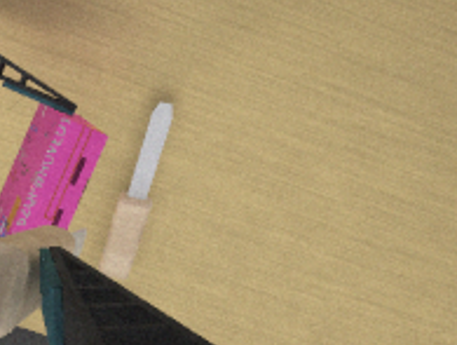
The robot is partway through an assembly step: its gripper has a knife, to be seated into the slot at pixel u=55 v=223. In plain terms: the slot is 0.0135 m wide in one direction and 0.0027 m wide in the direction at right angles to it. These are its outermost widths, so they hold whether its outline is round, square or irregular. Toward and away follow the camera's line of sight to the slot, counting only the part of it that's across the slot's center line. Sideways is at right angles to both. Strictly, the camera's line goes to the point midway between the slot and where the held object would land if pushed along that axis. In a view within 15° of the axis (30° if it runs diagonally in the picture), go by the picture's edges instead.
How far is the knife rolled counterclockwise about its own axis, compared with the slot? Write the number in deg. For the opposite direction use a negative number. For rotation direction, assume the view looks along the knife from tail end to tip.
7
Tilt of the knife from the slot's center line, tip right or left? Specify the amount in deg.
right, 10 degrees
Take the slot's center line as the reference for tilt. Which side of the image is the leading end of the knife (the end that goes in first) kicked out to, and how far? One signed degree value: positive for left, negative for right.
-10°
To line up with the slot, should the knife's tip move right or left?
left
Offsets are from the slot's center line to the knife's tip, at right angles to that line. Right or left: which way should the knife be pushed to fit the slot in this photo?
It should be pushed to the left.
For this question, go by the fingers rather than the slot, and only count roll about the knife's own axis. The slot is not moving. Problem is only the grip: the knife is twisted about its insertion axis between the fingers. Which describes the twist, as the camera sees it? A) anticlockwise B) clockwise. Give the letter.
B
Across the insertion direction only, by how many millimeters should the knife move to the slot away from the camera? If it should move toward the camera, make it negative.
-10 mm
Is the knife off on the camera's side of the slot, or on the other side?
the other side
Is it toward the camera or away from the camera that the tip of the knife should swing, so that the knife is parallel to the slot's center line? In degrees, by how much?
toward, 22 degrees
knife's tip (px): (83, 241)
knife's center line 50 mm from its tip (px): (63, 251)
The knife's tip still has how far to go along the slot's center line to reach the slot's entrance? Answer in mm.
Hard to tell from this far: roughly 0 to 18 mm. A closer look would settle it.
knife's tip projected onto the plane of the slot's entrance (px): (78, 233)
